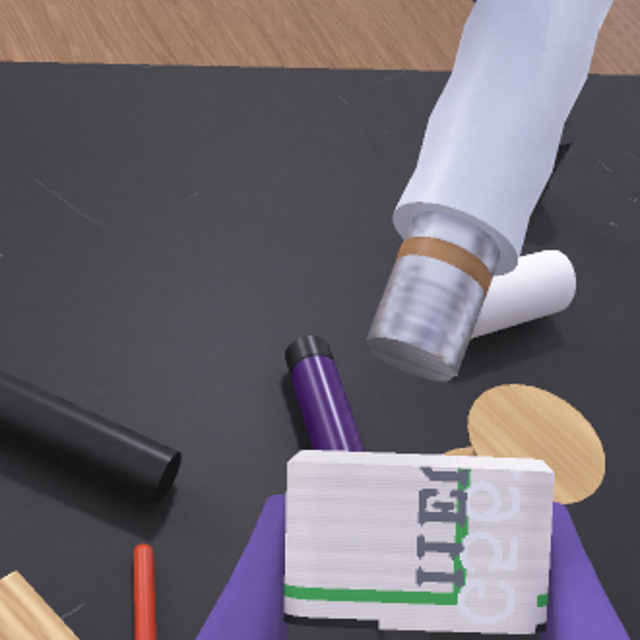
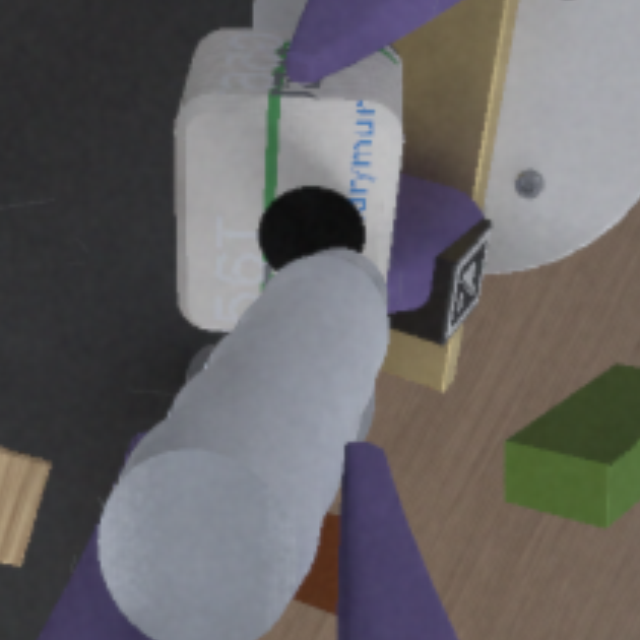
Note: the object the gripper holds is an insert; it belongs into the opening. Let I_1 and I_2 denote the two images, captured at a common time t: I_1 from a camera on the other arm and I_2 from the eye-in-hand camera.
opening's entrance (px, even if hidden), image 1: (416, 458)
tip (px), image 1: (410, 360)
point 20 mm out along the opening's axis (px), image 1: (421, 316)
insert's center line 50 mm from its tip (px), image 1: (534, 29)
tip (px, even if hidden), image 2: (338, 297)
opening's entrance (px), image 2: (311, 236)
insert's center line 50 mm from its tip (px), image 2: (271, 419)
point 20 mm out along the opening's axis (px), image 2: (304, 316)
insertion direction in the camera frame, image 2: [0.10, -0.71, 0.70]
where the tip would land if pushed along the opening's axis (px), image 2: (341, 247)
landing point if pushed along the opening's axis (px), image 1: (407, 456)
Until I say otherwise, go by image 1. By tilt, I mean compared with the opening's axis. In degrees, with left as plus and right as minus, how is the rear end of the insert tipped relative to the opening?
-18°
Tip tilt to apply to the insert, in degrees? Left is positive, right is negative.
-18°
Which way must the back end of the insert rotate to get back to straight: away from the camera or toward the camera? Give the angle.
Toward the camera, 8°
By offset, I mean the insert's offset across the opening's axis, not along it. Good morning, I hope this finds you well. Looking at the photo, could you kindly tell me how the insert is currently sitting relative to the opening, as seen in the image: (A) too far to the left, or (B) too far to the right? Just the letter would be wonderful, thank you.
A
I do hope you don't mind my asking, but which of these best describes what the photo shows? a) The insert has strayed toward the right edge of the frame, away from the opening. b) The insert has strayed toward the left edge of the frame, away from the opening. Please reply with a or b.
b
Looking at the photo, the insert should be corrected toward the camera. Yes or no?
No
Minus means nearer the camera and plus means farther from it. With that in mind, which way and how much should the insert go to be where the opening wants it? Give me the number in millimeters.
+4.3 mm
